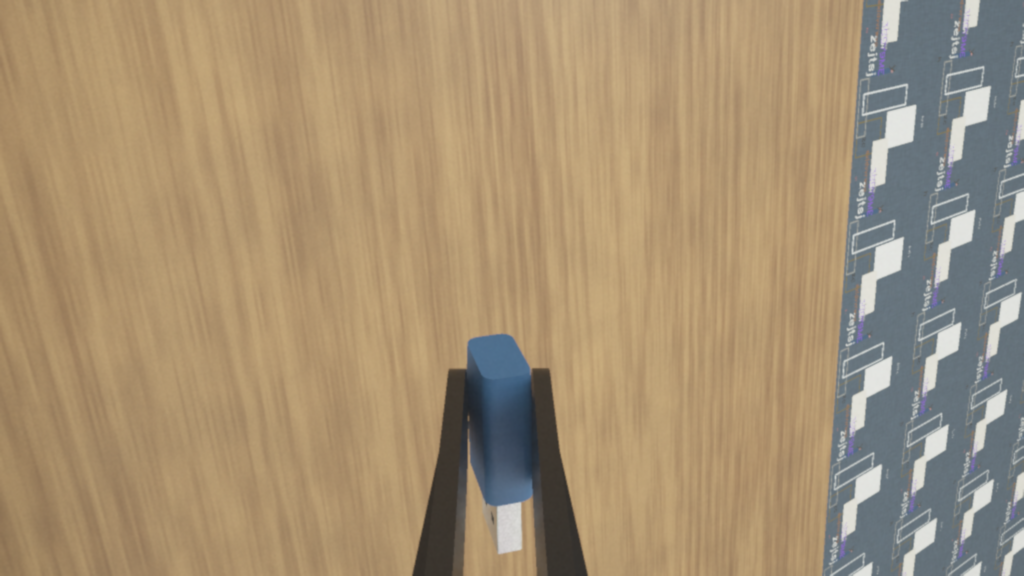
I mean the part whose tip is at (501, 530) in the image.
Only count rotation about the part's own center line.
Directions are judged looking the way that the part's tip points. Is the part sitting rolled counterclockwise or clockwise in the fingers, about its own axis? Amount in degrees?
14° counterclockwise

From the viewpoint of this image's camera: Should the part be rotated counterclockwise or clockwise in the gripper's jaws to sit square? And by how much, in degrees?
14° clockwise

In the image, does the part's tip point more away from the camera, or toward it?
away
